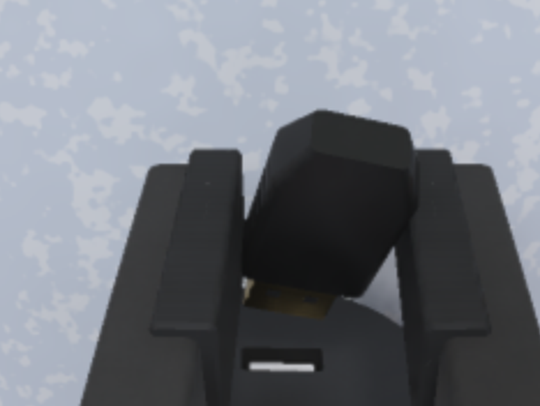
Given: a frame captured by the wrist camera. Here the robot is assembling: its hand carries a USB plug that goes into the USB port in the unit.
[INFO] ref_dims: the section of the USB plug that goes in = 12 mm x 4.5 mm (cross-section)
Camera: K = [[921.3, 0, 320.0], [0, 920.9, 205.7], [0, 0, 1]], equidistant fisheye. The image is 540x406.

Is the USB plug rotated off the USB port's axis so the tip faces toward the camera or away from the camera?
away

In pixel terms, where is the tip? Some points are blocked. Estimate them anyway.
[284, 300]

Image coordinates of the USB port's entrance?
[282, 359]

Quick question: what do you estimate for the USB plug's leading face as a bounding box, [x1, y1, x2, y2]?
[242, 280, 325, 321]

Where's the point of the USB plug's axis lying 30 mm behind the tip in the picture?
[338, 188]

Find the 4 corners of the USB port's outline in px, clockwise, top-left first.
[241, 347], [322, 348], [324, 371], [240, 369]

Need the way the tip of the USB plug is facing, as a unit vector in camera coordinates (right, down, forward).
[-0.25, 0.53, 0.81]

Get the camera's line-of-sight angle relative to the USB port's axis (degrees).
48°

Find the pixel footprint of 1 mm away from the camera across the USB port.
4.4

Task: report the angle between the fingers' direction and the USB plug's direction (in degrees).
67°

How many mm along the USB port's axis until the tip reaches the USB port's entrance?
11.6 mm

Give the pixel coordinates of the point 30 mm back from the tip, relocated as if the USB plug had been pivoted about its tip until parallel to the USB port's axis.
[291, 117]

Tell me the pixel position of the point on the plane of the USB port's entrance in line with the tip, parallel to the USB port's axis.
[282, 359]

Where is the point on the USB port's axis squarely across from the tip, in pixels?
[284, 300]
